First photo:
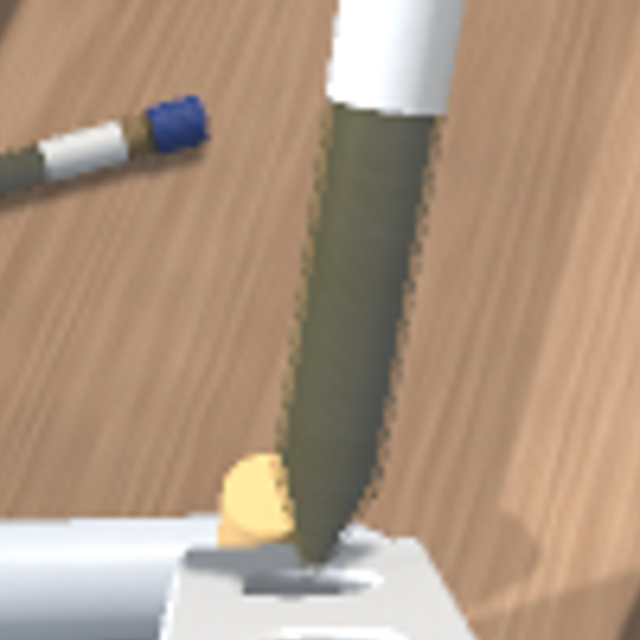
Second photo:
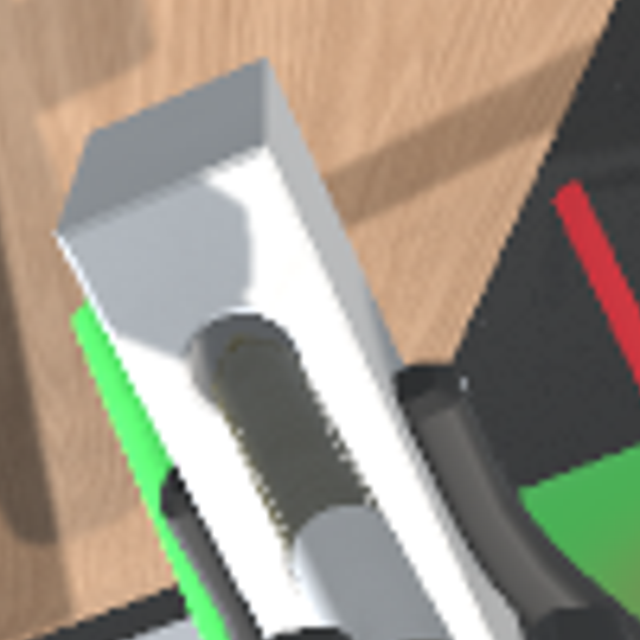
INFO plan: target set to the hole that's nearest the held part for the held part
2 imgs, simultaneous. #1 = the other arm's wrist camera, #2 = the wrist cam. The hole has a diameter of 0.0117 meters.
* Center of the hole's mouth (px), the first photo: (305, 581)
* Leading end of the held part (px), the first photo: (312, 569)
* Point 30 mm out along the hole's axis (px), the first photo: (291, 216)
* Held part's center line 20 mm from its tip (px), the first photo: (348, 342)
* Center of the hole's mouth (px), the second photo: (244, 367)
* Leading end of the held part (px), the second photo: (238, 342)
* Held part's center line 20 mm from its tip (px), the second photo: (287, 440)
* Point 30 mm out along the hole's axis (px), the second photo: (240, 494)
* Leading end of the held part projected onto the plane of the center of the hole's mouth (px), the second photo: (238, 341)
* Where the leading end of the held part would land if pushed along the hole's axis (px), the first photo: (312, 575)

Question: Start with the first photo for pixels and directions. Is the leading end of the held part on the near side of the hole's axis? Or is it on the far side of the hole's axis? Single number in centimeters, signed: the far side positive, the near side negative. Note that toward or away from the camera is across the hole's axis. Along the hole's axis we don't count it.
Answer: +0.29

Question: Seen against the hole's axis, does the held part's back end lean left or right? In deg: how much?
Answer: Right, 11°

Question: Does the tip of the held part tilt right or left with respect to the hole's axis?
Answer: Left

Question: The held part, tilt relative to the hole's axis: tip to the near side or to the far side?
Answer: Far side

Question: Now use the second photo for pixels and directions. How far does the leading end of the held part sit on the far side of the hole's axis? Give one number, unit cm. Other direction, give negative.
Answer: -0.29

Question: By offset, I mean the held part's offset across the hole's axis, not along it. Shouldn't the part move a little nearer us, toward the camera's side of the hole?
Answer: No
